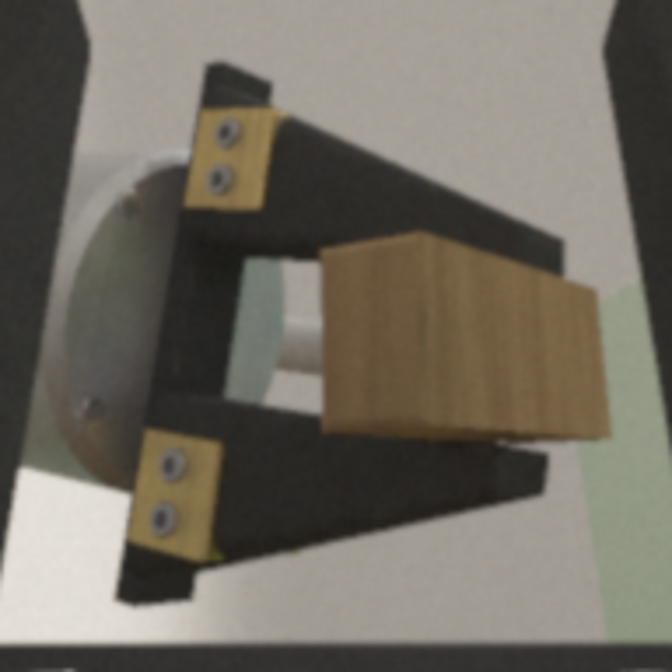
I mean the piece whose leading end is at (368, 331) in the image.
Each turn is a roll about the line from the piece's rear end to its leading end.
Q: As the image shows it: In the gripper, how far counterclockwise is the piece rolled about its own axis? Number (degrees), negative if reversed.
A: 11

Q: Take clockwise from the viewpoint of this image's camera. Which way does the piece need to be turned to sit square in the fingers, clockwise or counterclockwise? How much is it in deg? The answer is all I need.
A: 11° clockwise

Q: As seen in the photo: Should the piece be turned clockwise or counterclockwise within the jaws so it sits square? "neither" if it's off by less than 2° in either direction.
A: Clockwise

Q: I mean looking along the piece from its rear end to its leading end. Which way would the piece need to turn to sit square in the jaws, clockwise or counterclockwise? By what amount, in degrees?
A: 11° counterclockwise
